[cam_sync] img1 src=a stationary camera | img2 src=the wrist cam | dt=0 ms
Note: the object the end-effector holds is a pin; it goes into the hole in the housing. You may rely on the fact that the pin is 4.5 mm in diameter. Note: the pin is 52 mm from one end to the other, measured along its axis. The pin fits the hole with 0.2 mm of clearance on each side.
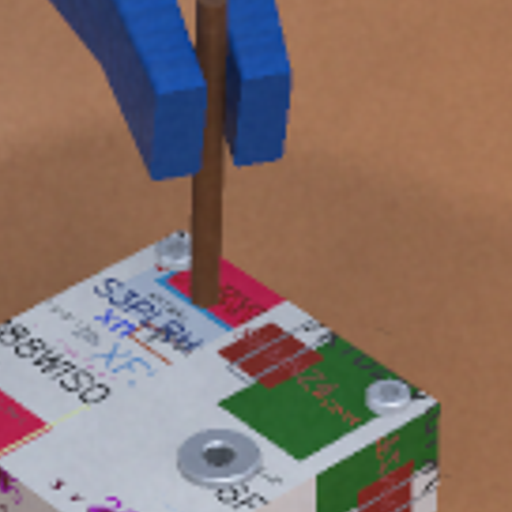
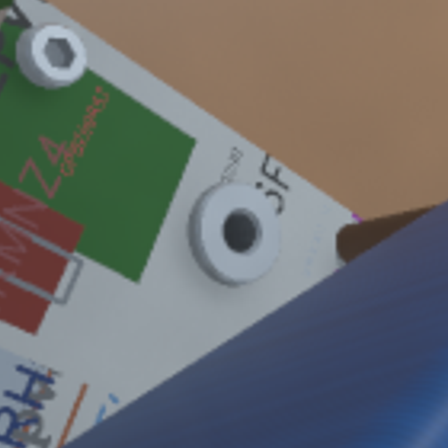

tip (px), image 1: (204, 299)
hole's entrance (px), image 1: (218, 453)
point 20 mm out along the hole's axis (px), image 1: (216, 346)
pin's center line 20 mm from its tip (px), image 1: (207, 186)
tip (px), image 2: (349, 245)
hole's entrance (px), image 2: (242, 232)
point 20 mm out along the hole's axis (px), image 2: (370, 209)
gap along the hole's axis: 22.8 mm
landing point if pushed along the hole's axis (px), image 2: (199, 270)
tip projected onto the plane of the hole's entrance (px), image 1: (207, 421)

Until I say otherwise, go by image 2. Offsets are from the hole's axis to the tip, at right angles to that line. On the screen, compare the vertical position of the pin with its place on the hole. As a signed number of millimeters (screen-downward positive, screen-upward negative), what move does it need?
-3.6 mm

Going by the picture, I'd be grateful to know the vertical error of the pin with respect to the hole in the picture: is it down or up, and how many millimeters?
Down, 3.6 mm

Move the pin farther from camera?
Yes
